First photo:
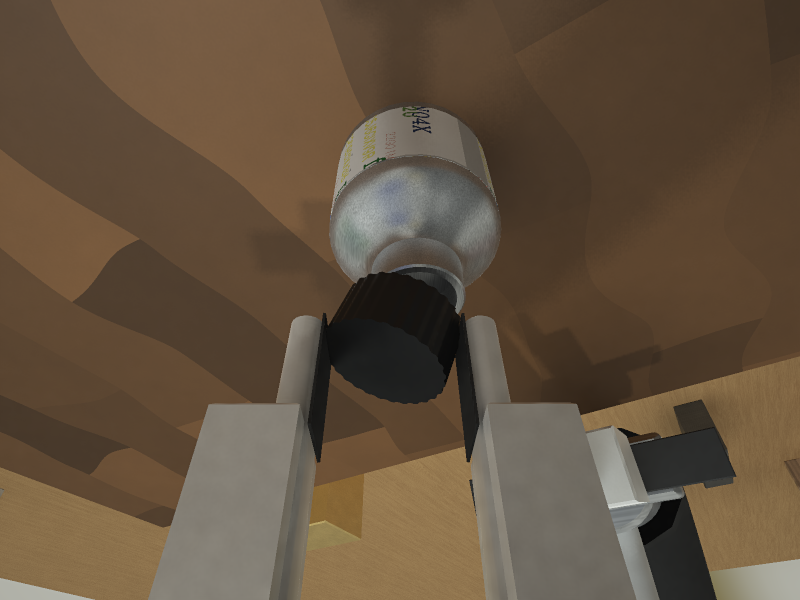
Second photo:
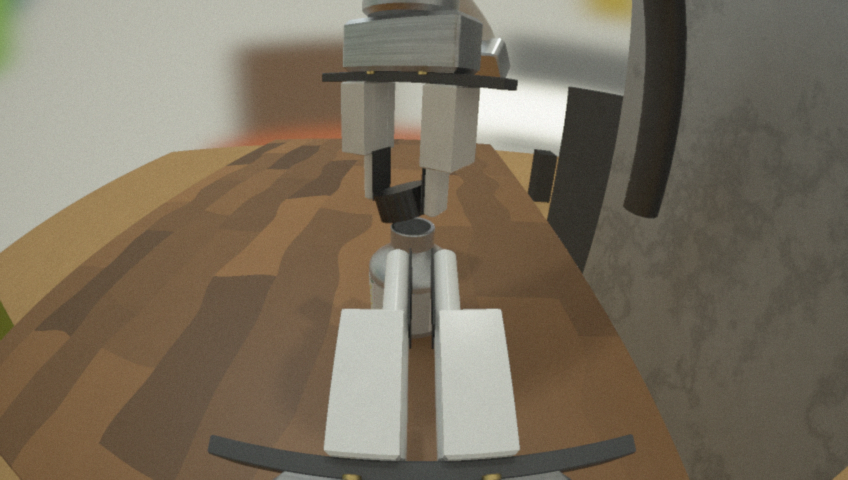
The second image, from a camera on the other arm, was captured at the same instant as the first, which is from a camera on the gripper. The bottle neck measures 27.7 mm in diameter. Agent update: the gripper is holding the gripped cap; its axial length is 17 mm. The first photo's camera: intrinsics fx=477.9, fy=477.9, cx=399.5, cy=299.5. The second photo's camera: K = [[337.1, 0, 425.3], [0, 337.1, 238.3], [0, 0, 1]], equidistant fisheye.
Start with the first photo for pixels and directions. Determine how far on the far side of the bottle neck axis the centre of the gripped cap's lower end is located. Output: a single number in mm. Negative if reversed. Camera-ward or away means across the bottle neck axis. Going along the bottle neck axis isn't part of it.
-0.5

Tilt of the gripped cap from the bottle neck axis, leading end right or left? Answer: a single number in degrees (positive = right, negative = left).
20

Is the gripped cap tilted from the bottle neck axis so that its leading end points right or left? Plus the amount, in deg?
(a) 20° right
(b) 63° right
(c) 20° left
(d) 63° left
a
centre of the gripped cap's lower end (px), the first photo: (403, 317)
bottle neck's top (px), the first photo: (418, 300)
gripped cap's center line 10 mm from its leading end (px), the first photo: (391, 344)
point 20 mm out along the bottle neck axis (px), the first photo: (420, 356)
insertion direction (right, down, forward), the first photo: [-0.01, -0.72, 0.70]
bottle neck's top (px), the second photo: (412, 225)
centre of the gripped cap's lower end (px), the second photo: (407, 213)
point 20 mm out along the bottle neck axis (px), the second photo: (413, 195)
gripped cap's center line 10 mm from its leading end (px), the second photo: (403, 198)
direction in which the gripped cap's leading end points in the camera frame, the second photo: [0.25, 0.92, 0.30]
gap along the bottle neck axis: 6.9 mm
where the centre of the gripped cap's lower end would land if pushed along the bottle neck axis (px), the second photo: (407, 223)
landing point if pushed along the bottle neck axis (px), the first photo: (403, 300)
